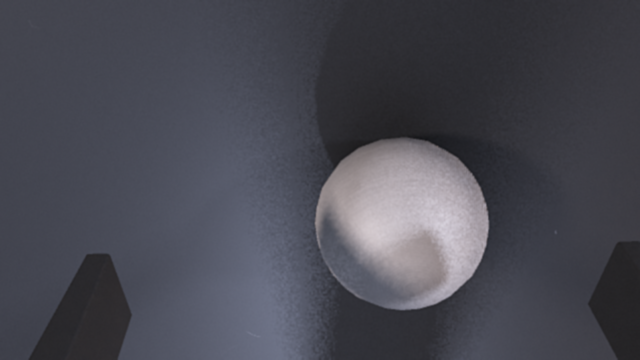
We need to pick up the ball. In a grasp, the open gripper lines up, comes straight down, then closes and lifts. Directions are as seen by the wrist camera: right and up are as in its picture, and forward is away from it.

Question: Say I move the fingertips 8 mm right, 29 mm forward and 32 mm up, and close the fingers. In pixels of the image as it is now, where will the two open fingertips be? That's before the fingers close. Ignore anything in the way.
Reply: (191, 145) and (573, 137)

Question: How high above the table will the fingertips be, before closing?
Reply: 33 mm

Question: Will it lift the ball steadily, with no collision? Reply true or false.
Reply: false

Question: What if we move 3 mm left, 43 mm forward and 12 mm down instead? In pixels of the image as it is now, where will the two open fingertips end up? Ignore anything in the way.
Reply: (167, 297) and (514, 288)

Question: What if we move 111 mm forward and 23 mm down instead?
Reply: (220, 287) and (461, 281)

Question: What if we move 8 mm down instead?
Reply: (121, 325) and (601, 313)

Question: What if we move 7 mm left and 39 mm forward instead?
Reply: (149, 259) and (505, 250)
